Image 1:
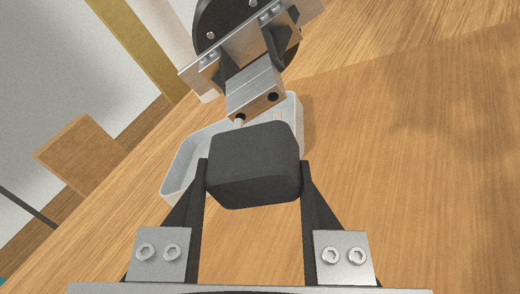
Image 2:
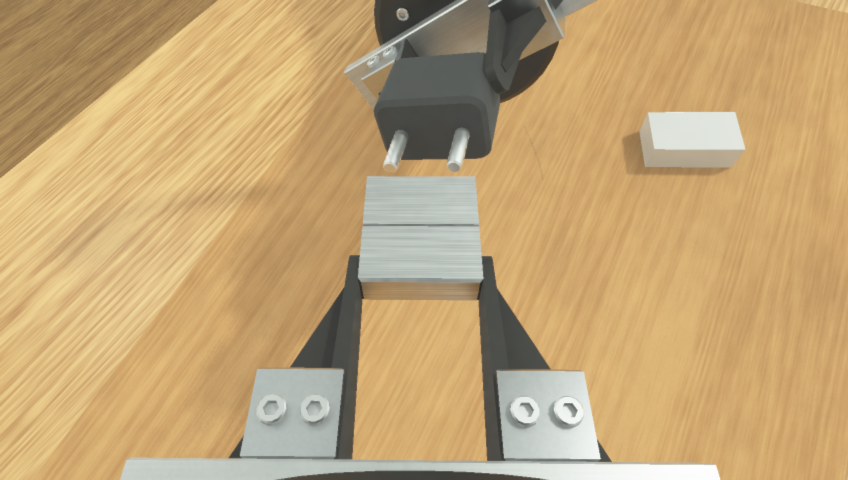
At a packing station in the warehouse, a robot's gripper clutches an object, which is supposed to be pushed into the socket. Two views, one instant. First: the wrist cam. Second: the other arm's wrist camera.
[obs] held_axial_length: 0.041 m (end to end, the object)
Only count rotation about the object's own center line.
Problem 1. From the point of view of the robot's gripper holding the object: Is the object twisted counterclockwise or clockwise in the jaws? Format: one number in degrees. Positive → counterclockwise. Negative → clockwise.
23

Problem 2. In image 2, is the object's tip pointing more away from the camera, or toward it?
toward

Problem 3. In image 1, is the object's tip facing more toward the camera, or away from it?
away
